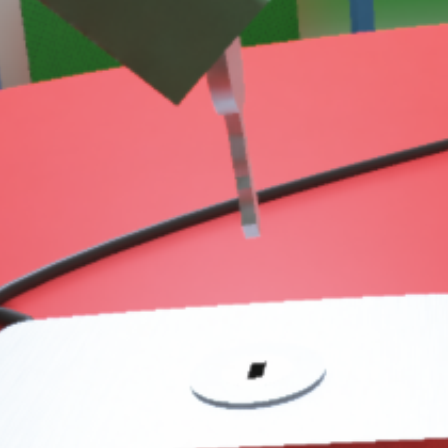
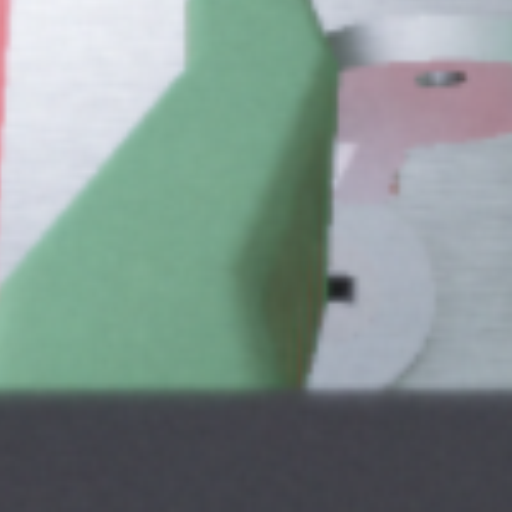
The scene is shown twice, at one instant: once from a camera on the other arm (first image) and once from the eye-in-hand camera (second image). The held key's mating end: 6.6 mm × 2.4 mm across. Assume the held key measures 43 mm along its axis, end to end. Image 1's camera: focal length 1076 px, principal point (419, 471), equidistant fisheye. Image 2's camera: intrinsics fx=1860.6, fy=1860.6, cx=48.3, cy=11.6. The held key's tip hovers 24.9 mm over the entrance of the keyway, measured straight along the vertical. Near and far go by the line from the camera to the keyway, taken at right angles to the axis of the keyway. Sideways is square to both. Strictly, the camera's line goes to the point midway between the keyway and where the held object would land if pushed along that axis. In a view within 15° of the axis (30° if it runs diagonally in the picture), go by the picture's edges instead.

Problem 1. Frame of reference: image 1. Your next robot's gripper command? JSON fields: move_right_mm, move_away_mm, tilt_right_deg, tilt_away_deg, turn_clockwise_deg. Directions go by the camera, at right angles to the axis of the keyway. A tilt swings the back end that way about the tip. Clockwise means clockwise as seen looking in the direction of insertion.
{"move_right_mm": -2.1, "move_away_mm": 0.6, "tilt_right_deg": 3, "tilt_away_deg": 0, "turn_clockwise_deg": 3}
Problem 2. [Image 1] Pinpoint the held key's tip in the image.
(253, 235)
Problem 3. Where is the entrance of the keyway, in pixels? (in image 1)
(256, 370)
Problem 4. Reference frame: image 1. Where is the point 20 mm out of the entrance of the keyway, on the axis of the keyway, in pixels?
(244, 263)
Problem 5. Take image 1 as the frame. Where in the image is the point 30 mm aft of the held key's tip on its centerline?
(224, 59)
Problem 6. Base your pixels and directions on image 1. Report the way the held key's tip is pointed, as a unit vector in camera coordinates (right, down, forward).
[0.10, 0.85, 0.52]
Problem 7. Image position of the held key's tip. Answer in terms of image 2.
(359, 193)
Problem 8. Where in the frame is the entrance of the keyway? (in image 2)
(321, 288)
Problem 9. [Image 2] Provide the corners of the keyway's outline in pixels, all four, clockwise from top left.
(287, 272), (355, 275), (356, 304), (287, 300)
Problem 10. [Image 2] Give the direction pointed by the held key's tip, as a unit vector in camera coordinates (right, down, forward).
[0.00, 0.36, 0.93]
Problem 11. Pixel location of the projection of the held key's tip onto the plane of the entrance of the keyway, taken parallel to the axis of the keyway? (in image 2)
(323, 268)
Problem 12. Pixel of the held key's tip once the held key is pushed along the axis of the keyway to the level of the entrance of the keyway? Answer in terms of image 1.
(268, 370)
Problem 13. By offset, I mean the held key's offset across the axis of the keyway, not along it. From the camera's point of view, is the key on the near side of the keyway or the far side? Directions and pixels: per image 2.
The far side.
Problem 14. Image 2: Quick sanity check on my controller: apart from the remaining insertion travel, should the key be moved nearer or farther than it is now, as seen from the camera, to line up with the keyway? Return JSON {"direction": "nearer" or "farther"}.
{"direction": "nearer"}
